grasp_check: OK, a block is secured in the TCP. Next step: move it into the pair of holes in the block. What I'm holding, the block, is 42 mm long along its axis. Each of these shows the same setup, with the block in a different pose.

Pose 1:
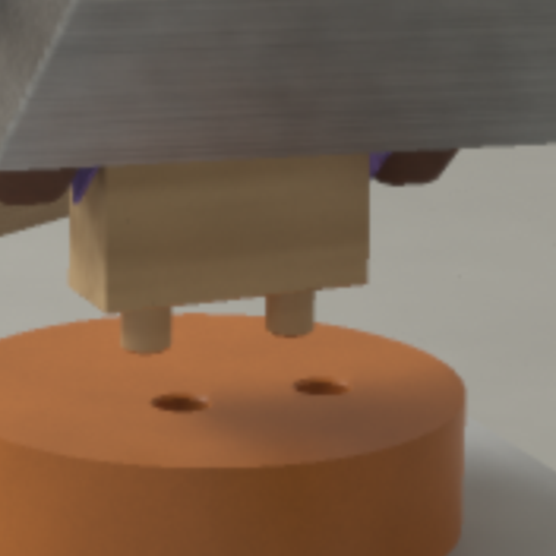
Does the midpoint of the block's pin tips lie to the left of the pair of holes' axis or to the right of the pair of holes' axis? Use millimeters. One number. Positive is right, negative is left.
-5.3
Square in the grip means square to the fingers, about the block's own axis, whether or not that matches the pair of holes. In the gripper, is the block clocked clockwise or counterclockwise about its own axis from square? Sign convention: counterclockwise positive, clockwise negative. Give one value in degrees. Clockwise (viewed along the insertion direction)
7
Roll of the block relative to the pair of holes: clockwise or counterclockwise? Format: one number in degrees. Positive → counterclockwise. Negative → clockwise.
-1
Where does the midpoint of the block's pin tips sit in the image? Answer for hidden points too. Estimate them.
(218, 340)
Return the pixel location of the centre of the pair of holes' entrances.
(252, 394)
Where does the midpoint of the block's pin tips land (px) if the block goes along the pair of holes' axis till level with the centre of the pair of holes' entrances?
(216, 403)

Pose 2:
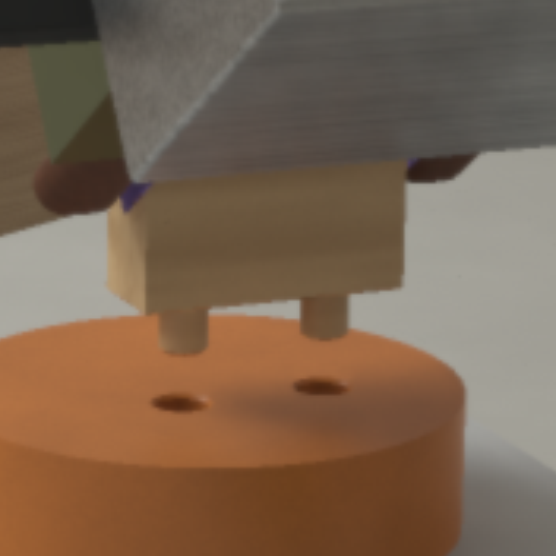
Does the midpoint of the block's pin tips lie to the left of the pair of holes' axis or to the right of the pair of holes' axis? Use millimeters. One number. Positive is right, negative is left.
0.0
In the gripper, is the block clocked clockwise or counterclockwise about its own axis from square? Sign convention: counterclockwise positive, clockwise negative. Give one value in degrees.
0
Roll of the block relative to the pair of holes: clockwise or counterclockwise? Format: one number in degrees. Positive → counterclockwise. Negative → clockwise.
0
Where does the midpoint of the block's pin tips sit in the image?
(254, 342)
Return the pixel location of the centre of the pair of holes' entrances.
(252, 394)
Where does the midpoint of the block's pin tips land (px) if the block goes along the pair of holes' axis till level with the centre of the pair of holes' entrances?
(252, 394)

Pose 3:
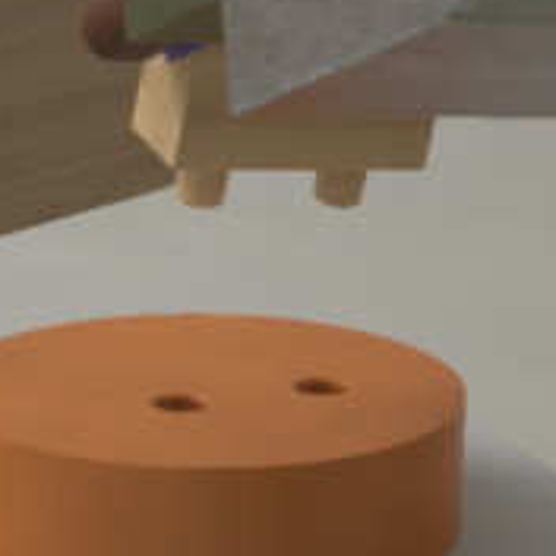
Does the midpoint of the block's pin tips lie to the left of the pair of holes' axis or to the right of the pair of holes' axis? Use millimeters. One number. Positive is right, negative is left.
1.5
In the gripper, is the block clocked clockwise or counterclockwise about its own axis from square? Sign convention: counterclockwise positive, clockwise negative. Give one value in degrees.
0
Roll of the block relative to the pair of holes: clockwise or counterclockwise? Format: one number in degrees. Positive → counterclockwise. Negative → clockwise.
2
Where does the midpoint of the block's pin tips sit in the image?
(267, 199)
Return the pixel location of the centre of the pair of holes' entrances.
(252, 394)
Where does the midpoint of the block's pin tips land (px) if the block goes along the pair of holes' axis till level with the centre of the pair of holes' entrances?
(262, 401)

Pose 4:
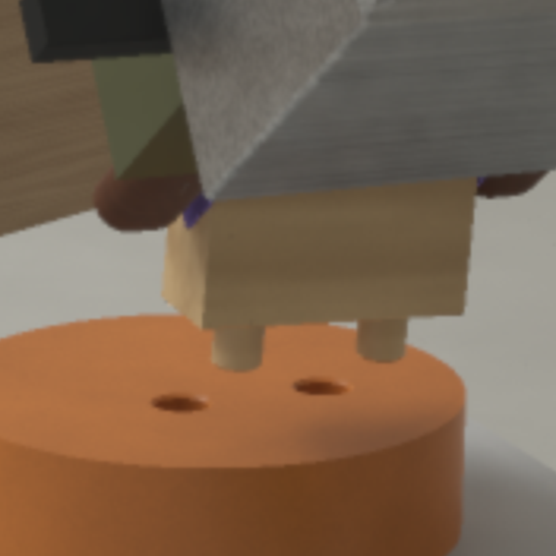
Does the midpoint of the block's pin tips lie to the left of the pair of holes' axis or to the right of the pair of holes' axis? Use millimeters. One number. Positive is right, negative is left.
8.1
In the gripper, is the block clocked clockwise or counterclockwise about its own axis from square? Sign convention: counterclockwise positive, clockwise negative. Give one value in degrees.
0
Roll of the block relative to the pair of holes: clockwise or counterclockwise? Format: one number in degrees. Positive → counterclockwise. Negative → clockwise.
0
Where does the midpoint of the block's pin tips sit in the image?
(308, 360)
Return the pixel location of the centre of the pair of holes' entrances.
(252, 394)
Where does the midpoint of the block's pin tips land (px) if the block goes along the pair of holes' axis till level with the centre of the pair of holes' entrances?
(306, 428)

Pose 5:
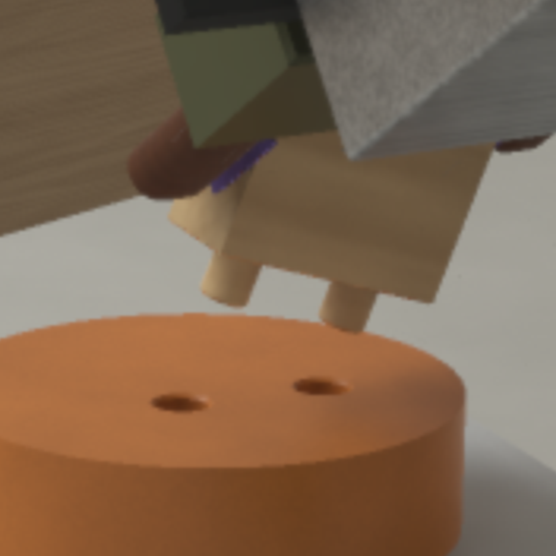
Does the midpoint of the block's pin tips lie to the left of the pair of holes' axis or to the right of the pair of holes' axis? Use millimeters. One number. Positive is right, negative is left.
4.0
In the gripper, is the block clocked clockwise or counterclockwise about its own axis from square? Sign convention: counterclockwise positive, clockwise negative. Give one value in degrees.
0
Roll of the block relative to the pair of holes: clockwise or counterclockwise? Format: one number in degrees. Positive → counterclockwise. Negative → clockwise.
10
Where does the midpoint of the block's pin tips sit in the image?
(281, 312)
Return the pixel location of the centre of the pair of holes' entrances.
(252, 394)
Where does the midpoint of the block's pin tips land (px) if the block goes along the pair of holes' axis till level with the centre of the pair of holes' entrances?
(279, 391)

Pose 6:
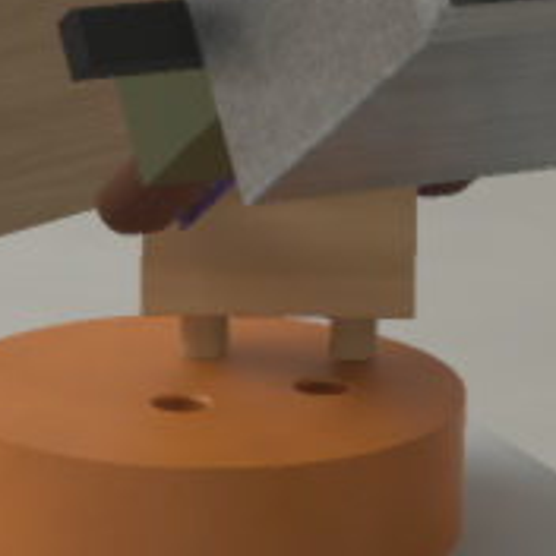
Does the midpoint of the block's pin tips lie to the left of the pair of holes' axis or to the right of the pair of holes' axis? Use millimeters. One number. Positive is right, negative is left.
3.8
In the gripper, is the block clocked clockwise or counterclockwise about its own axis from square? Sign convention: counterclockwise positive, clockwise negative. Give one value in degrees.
-32
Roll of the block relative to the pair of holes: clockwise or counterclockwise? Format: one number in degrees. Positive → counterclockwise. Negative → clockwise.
-26
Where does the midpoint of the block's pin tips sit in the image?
(278, 356)
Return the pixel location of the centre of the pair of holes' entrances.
(252, 394)
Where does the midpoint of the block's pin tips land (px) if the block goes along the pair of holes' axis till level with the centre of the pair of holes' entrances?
(278, 359)

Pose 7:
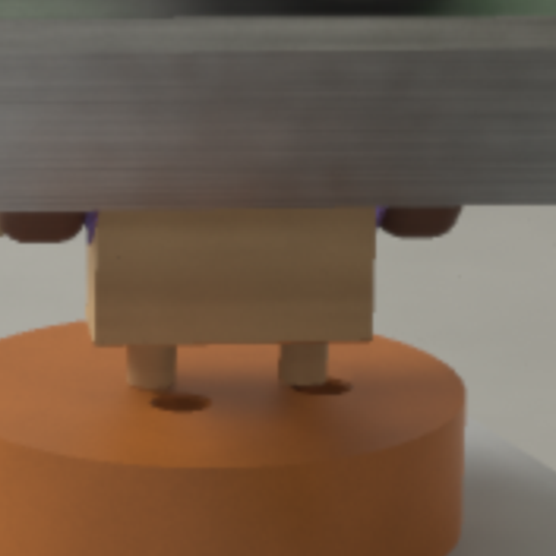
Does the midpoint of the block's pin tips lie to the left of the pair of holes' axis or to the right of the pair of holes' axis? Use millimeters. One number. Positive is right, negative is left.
-3.9
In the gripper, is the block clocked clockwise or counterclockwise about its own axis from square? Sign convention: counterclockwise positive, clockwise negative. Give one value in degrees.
0
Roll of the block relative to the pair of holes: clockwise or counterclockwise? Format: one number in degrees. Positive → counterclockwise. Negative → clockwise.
-17
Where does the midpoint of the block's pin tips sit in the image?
(227, 383)
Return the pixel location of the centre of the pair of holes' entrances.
(252, 394)
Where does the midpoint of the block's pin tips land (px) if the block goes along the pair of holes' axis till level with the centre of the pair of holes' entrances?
(227, 384)

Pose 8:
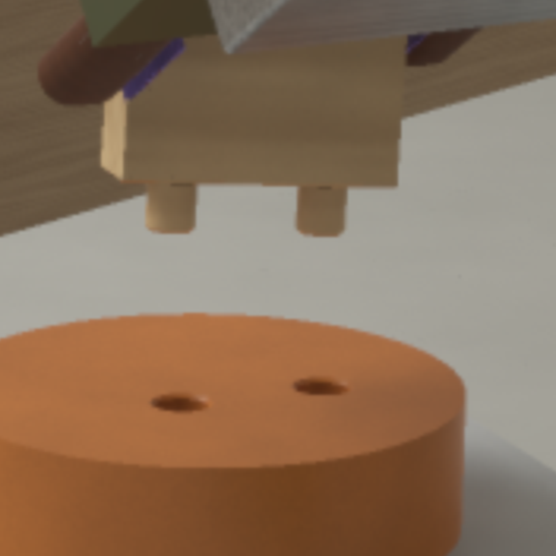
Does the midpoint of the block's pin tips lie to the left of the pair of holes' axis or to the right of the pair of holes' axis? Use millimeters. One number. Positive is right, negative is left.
-1.8
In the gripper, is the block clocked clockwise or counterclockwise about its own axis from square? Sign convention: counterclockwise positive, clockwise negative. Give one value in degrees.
-18
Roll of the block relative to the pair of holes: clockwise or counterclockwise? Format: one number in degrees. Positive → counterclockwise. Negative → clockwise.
-10
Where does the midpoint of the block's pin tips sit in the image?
(245, 232)
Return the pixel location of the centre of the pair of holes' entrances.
(252, 394)
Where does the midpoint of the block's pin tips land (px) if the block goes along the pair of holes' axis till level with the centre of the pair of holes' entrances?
(240, 396)
